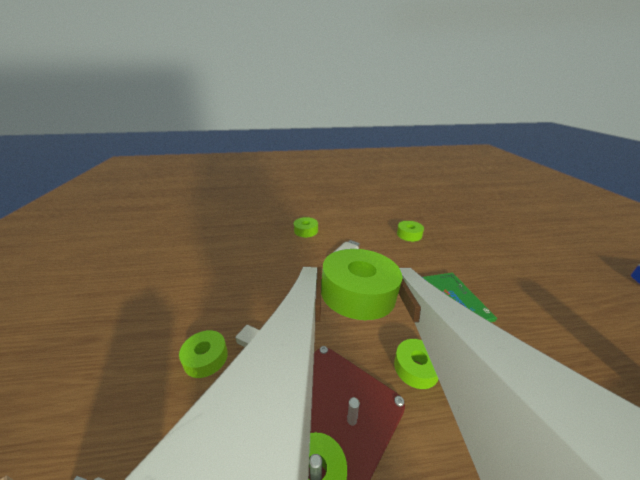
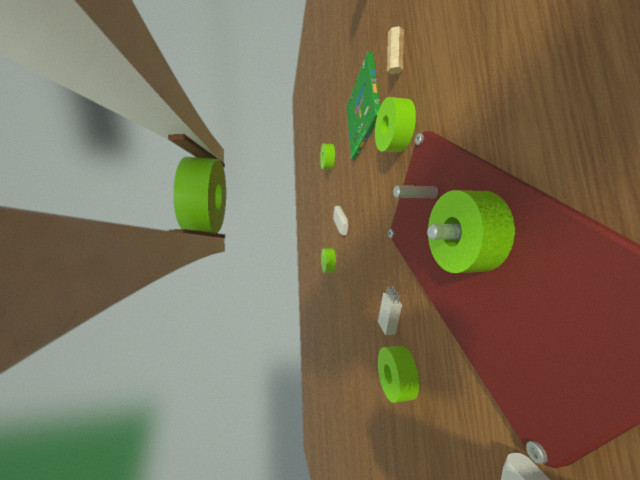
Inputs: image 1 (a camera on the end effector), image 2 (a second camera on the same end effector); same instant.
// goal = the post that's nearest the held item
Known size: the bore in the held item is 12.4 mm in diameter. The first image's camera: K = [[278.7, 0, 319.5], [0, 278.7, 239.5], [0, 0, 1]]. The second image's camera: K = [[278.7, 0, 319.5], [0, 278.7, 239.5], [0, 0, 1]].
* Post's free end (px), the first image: [354, 402]
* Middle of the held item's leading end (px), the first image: [357, 293]
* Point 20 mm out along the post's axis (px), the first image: [356, 383]
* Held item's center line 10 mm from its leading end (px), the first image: [361, 275]
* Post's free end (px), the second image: [395, 191]
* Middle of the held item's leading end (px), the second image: [218, 197]
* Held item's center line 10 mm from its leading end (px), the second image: [196, 195]
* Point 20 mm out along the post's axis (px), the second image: [358, 190]
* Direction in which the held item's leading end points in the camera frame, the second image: [0.99, 0.06, 0.13]
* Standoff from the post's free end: 87.2 mm
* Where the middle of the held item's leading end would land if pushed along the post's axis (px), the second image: [393, 199]
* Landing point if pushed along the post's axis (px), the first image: [347, 397]
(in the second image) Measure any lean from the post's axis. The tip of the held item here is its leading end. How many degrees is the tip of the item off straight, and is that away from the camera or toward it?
4.5°, toward the camera
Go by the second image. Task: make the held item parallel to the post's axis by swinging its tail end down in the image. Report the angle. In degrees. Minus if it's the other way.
3.4
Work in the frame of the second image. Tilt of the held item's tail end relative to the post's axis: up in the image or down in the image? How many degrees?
3.4° up
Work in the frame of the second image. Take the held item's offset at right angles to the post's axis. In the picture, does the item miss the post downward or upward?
It misses downward in the picture.
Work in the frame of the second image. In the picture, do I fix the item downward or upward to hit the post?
Fix it upward in the picture.
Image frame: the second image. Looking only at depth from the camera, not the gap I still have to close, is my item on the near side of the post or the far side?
It's on the far side.
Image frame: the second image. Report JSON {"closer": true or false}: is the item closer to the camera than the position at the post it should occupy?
{"closer": false}
